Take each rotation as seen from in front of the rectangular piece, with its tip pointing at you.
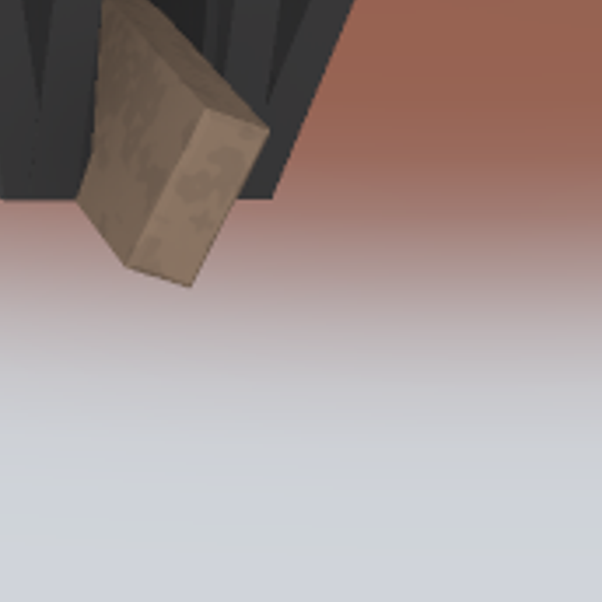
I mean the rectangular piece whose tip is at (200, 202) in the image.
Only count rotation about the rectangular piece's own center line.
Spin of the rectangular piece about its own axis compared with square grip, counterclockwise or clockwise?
clockwise
